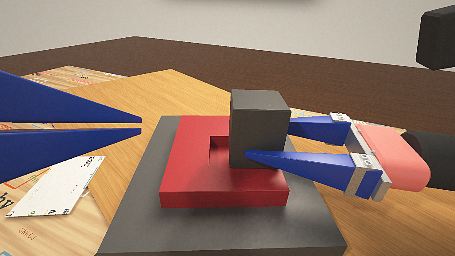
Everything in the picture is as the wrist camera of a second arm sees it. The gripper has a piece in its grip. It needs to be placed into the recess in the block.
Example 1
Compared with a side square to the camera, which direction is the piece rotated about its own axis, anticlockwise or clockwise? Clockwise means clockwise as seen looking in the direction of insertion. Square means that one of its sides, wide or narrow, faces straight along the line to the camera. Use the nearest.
Anticlockwise
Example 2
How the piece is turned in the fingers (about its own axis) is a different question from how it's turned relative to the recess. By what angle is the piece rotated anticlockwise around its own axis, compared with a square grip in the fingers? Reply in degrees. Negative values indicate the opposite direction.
12
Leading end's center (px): (251, 153)
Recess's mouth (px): (235, 150)
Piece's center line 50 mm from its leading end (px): (256, 109)
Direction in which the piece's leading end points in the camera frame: [-0.04, 0.87, 0.50]
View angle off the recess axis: 54°
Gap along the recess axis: 1 mm
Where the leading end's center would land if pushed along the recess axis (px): (251, 154)
